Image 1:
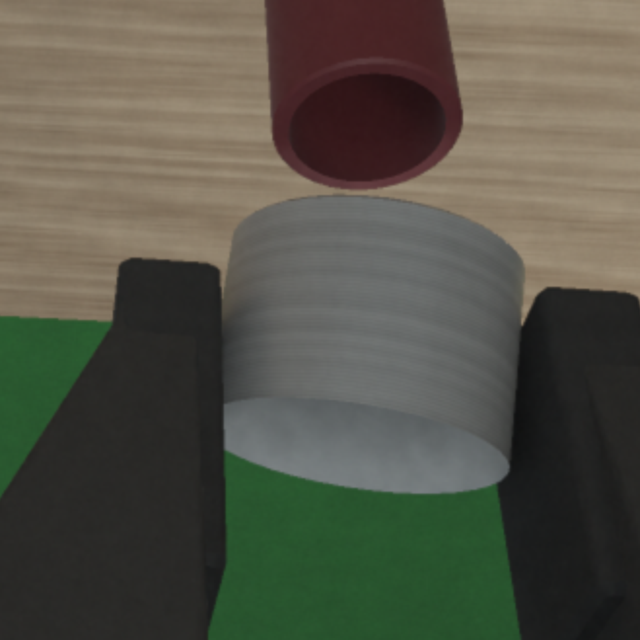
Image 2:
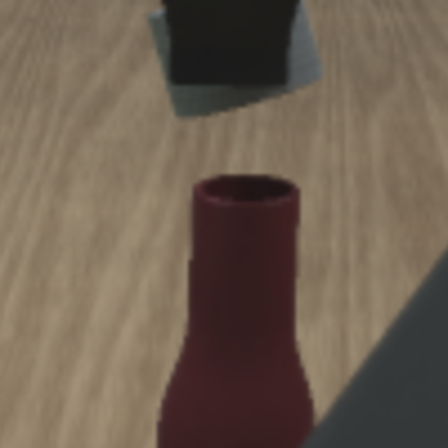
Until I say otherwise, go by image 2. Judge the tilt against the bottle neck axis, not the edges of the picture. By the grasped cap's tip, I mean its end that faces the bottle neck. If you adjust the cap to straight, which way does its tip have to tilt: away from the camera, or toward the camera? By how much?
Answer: Away from the camera, 8 degrees
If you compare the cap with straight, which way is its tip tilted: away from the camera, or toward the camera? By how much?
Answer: Toward the camera, 8 degrees
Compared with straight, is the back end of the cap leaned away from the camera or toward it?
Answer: Away from the camera
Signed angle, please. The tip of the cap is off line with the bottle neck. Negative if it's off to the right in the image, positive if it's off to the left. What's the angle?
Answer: -17°
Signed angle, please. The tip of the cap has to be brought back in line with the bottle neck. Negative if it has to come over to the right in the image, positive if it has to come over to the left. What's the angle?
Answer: 17°
